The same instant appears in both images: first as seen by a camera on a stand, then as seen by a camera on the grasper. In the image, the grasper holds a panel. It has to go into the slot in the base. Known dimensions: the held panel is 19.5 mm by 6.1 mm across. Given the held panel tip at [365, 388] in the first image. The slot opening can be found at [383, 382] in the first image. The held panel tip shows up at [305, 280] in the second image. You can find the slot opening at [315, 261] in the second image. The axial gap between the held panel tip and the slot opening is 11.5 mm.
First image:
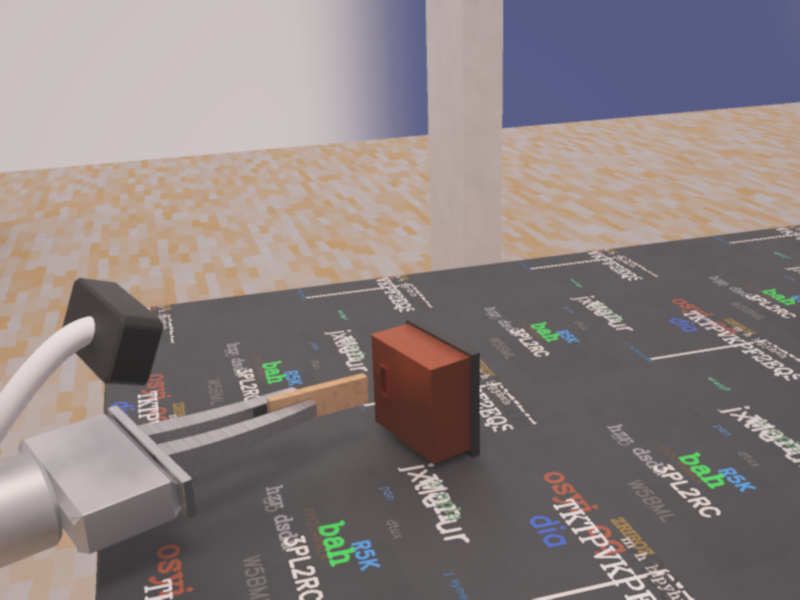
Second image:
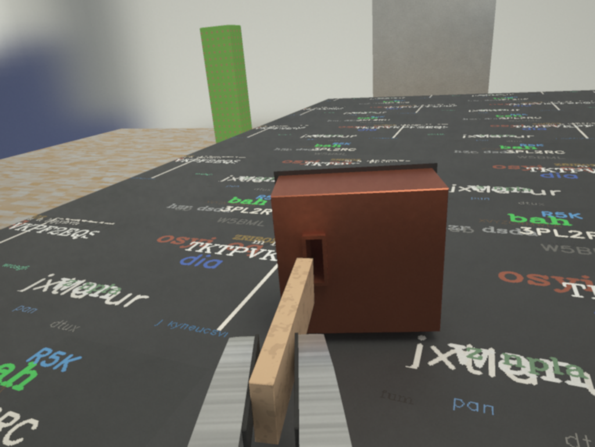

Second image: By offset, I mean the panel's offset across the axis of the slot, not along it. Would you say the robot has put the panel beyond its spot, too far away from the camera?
Yes
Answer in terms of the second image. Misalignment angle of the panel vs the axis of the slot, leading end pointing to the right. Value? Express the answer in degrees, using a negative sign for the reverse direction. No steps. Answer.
+5.7
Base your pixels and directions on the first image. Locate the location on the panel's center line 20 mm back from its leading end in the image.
[338, 395]
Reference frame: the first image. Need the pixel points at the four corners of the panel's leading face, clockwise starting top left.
[363, 373], [367, 376], [368, 403], [364, 399]
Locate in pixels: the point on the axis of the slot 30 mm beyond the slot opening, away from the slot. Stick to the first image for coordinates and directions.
[344, 394]
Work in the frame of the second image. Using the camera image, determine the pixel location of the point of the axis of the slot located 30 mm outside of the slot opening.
[312, 300]
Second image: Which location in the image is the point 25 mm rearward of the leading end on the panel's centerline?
[294, 317]
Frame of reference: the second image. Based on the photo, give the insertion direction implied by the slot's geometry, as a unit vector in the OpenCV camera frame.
[0.07, -0.38, 0.92]
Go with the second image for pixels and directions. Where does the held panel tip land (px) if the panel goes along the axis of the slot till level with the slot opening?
[307, 266]
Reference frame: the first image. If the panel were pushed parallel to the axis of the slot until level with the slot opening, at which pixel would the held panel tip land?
[380, 383]
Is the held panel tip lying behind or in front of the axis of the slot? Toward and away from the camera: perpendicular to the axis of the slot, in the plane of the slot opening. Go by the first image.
behind
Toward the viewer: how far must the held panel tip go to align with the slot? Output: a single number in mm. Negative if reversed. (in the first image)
+4.0
